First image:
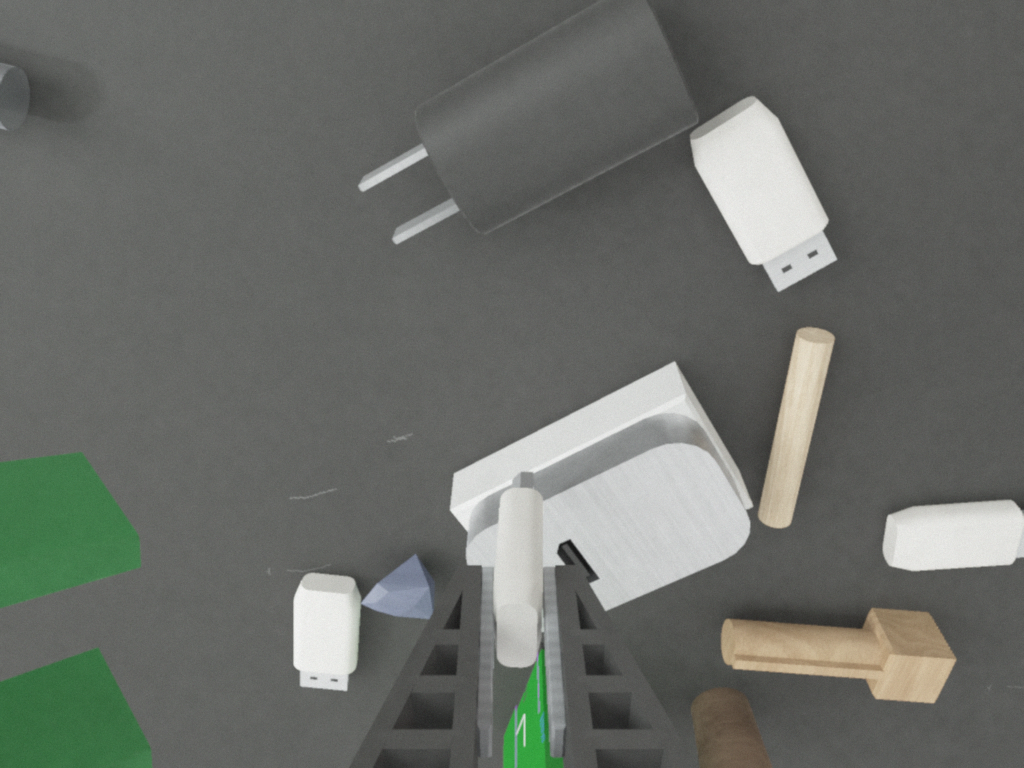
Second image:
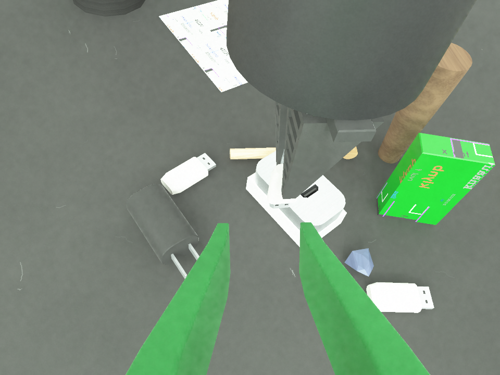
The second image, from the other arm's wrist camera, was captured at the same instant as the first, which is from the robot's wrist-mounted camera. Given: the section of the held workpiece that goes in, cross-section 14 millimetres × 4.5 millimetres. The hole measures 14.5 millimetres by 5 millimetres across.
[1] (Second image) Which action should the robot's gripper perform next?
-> Tilt the held workpiece's back end 3° farther from the camera, pivoting on its tip. Twist it 32° counterclockwise, as seen from its back end. Move the held workpiece 15.7 mm right and 22.5 mm farther from the camera. Then guide it straight in.
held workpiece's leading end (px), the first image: (522, 497)
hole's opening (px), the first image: (576, 563)
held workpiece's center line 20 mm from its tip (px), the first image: (520, 557)
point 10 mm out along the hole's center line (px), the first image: (579, 593)
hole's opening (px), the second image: (310, 191)
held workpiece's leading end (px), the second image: (280, 205)
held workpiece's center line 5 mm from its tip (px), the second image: (281, 201)
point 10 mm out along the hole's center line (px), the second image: (313, 183)
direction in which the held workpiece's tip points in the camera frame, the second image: [-0.06, 0.53, 0.85]
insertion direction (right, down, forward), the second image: [-0.09, 0.56, 0.82]
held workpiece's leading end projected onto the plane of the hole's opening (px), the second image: (278, 210)
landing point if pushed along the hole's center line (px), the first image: (522, 479)
